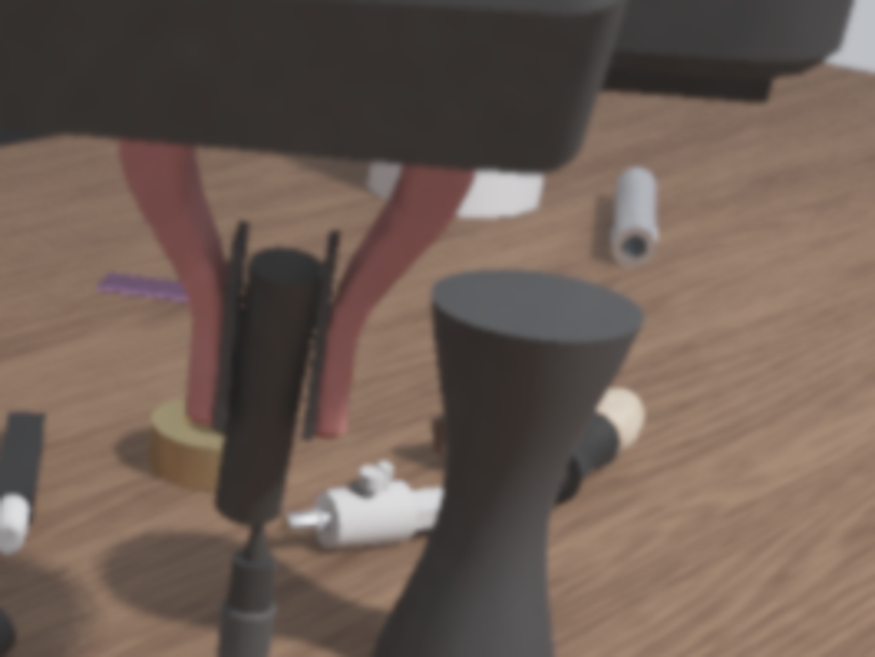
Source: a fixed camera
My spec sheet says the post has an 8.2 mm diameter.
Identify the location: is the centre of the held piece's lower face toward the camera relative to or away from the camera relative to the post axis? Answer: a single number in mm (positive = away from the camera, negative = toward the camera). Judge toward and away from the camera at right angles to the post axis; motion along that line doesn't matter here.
0.3

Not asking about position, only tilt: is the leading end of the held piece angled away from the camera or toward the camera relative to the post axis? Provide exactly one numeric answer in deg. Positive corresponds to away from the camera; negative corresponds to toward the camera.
10

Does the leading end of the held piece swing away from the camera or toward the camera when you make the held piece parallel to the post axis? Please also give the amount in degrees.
Toward, 10°

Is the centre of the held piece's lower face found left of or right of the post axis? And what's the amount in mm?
Left, 2.2 mm

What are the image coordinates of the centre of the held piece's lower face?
(247, 506)

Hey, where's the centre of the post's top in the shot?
(258, 527)

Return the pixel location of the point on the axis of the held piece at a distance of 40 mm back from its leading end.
(281, 300)

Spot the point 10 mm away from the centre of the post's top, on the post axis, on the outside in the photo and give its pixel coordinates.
(264, 474)

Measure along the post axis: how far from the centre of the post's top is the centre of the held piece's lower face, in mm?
3.5 mm

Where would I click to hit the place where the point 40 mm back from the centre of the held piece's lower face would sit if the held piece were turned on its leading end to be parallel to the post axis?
(273, 281)

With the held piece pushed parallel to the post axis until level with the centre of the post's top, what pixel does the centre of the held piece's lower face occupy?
(245, 524)
